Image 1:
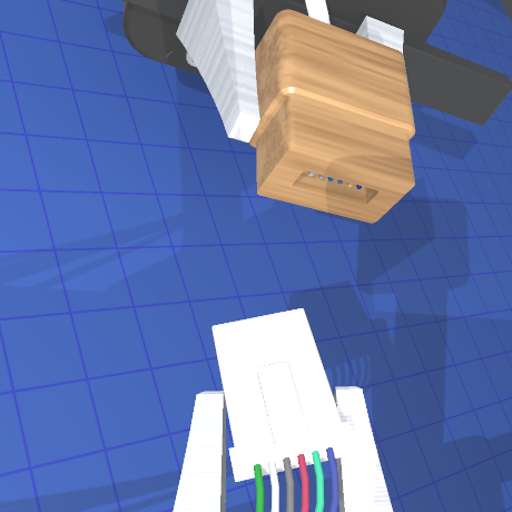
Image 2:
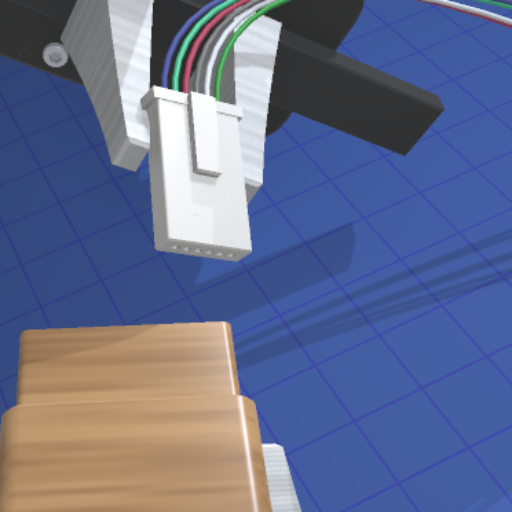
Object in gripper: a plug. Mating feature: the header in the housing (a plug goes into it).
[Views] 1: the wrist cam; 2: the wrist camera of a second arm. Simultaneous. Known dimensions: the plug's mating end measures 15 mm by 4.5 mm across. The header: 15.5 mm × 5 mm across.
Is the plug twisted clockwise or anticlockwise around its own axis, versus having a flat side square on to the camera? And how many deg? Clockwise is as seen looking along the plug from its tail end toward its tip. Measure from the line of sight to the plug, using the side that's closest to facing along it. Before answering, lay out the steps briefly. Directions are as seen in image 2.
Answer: Across its tip, its midline runs from (161, 245) to (245, 257)
Square to the camera, that would run from (155, 256) to (253, 247)
So it's rolled about 33° anticlockwise
Answer: Anticlockwise, 33 degrees
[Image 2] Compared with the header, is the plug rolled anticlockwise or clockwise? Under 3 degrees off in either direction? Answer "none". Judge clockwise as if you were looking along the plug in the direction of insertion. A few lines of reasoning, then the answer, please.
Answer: Across its tip, its midline runs from (161, 245) to (245, 257)
Matched to the header, that would run from (155, 254) to (253, 249)
So it's rolled about 27° anticlockwise
Answer: Anticlockwise
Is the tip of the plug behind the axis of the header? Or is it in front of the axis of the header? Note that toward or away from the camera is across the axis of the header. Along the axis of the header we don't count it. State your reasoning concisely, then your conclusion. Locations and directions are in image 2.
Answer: Image 2: tip at (204, 251), header at (127, 363)
Image 1: tip at (259, 325), header at (336, 188)
Let g be the gap along the axis, d the offset away from image 2's camera, and s the offset to the right in image 2
s ≈ 11.9 mm
In image 2 it looks 16.5 mm out along the axis: 0.8 g - 0.61 d + 0.04 s = 16.5
In image 1 it looks 20.9 mm out along the axis: 0.81 g + 0.47 d - 0.34 s = 20.9
Solving: g = 26.1 mm, d = 8.0 mm
Answer: Behind
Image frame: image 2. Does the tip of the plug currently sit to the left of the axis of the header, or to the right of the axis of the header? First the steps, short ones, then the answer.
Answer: Tip at (204, 251), header at (127, 363)
Gap along the axis ≈ 26.1 mm
Pushed straight in, it lands at (222, 391)
Its miss has a component of 91.8 px to the right
Scale that way ≈ 7.73 px/mm
Offset = 91.8 / 7.73 = 11.9 mm
Answer: Right
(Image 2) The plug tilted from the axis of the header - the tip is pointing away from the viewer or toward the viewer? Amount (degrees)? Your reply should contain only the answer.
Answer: Away, 23 degrees
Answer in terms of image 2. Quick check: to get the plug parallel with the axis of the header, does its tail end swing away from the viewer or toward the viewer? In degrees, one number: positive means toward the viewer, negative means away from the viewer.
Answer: -23
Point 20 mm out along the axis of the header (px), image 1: (344, 286)
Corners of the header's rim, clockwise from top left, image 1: (304, 170), (379, 191), (365, 205), (291, 185)
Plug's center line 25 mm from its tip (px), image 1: (292, 453)
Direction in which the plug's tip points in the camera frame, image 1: [-0.24, -0.62, 0.74]
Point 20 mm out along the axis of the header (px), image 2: (122, 250)
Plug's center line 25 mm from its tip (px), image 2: (191, 108)
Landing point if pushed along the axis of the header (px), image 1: (257, 193)
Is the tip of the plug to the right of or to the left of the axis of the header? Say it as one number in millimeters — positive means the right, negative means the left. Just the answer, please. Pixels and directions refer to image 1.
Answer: -14.2
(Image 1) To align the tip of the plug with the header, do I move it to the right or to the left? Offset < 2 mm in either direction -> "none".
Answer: Right
